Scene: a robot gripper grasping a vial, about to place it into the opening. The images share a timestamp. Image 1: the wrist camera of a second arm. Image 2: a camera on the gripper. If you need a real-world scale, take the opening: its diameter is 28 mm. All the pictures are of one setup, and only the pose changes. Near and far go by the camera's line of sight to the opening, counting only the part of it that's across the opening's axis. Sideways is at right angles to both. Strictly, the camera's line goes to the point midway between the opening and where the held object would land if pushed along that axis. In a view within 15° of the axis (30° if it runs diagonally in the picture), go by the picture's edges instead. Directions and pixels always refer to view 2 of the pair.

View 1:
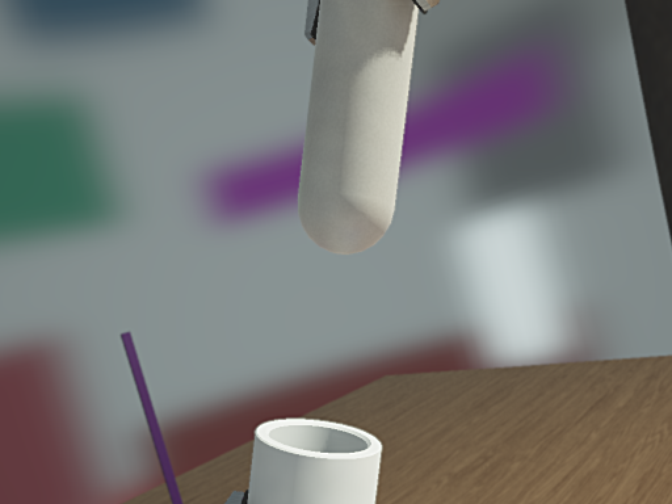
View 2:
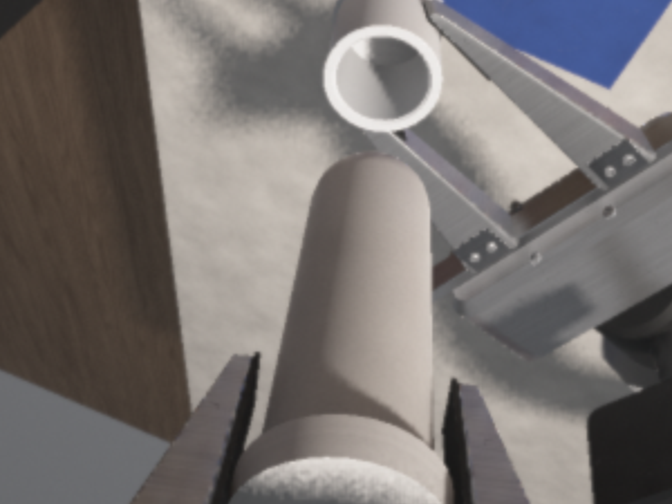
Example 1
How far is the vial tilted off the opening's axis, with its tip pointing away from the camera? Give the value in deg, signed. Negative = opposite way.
0
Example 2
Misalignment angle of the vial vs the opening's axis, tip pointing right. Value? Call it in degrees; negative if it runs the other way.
0
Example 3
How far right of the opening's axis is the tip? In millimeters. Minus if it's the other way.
0.0
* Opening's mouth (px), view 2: (382, 80)
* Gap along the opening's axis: 51.5 mm

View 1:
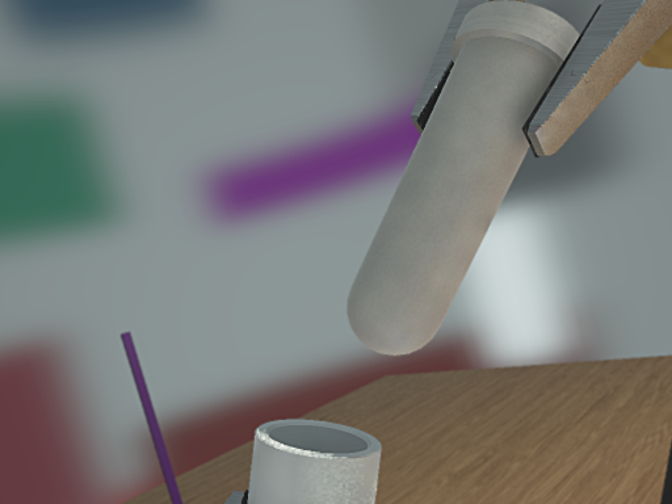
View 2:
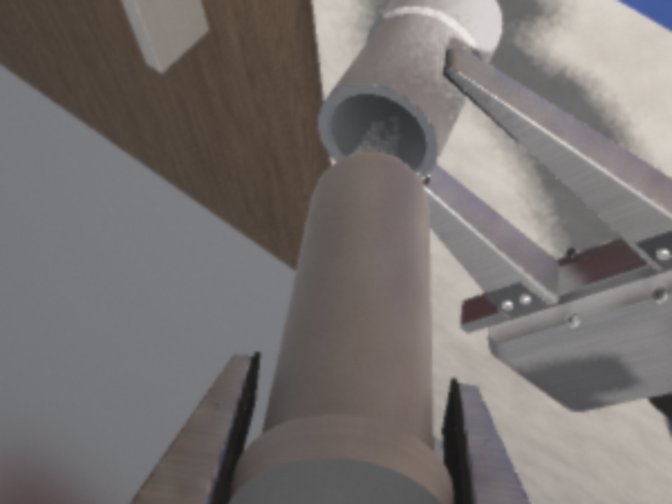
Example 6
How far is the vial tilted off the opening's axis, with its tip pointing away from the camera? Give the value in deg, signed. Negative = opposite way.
14
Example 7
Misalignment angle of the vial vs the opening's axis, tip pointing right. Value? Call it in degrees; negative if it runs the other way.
-13
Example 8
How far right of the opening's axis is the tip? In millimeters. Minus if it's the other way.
4.2
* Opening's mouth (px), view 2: (376, 138)
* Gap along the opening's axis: 25.8 mm

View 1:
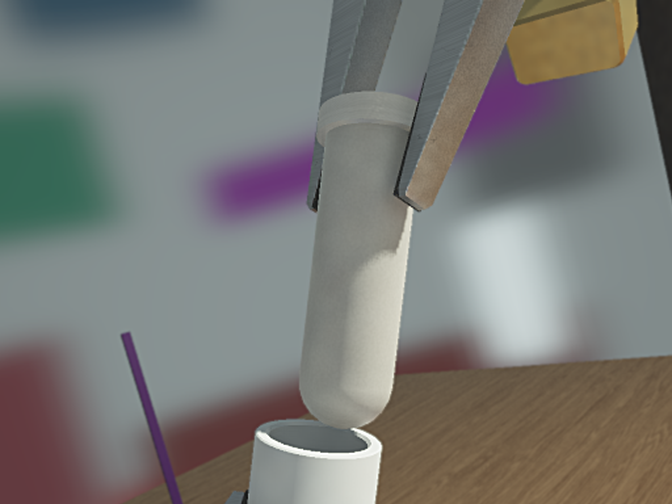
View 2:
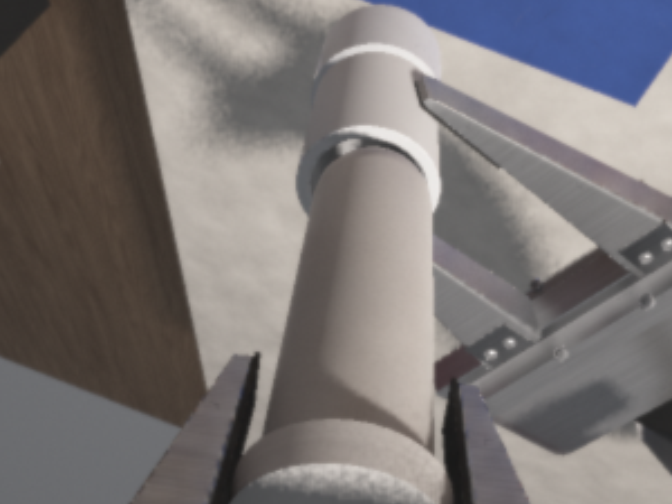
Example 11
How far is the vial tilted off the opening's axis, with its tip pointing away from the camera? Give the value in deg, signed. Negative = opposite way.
0
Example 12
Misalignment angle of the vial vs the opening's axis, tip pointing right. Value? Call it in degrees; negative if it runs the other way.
0
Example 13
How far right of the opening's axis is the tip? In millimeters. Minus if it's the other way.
1.6
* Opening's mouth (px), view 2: (367, 188)
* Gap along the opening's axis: 2.5 mm

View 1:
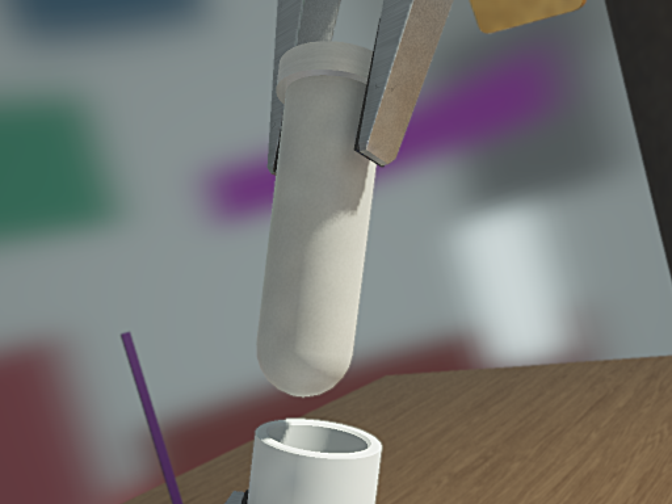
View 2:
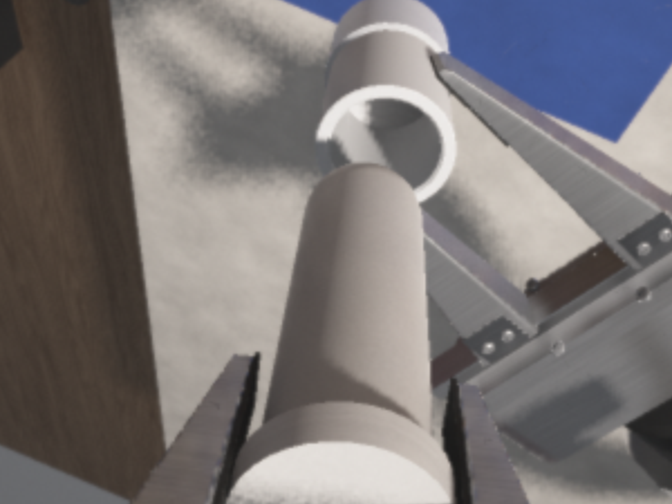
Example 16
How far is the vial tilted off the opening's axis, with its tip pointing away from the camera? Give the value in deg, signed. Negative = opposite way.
0
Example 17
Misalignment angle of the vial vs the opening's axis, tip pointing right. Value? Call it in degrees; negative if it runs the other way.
0
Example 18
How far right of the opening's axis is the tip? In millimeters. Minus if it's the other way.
-4.3
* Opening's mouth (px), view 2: (385, 150)
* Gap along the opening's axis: 11.1 mm

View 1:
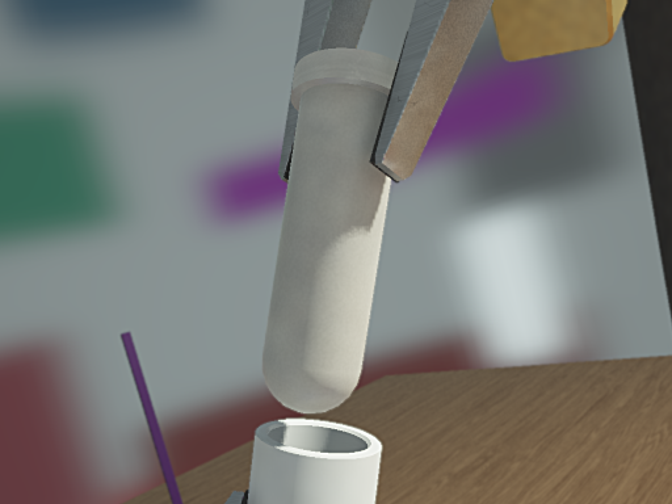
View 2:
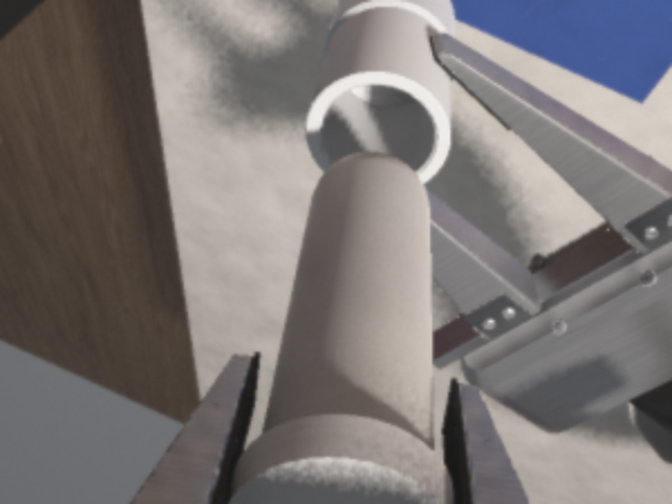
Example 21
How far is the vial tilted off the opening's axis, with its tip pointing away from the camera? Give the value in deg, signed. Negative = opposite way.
1
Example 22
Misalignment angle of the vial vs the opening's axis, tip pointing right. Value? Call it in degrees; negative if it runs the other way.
-2
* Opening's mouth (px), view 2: (377, 137)
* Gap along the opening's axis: 7.6 mm
